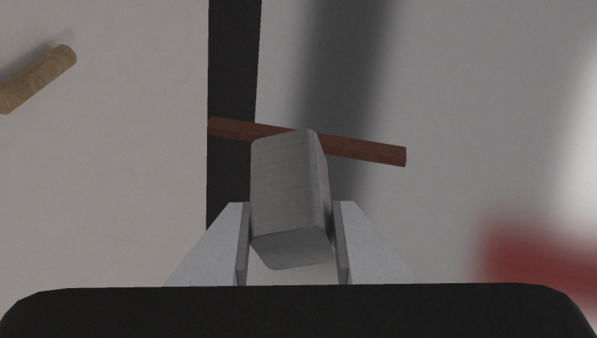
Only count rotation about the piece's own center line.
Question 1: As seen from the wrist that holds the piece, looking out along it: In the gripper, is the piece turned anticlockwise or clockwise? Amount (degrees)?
16 degrees anticlockwise

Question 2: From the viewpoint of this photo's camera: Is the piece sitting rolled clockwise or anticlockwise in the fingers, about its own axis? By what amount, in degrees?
16 degrees anticlockwise

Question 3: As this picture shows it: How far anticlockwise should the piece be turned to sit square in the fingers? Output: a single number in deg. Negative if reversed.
-16

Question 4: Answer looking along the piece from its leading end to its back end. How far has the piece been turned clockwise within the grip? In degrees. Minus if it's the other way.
16

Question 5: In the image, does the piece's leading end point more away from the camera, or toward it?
away
